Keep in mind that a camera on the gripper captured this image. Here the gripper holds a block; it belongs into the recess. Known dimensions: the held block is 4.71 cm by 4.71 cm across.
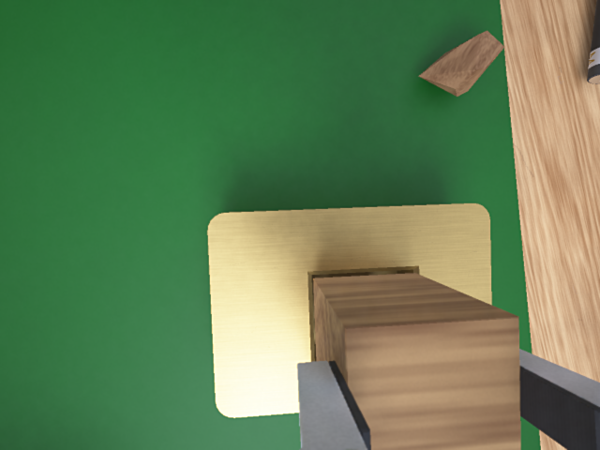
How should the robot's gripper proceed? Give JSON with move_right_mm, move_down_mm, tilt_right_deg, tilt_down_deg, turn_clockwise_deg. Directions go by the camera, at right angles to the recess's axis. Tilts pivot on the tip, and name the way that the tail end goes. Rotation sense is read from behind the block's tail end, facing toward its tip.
{"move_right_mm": 0.4, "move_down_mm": -0.2, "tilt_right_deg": 0, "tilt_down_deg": 0, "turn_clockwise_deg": 0}
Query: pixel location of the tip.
x=366, y=326
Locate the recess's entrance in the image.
x=365, y=324
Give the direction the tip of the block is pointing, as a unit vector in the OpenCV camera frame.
[-0.08, -0.04, 1.00]
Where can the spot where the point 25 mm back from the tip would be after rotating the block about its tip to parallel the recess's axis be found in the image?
x=382, y=346
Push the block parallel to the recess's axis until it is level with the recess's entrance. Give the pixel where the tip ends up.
x=365, y=325
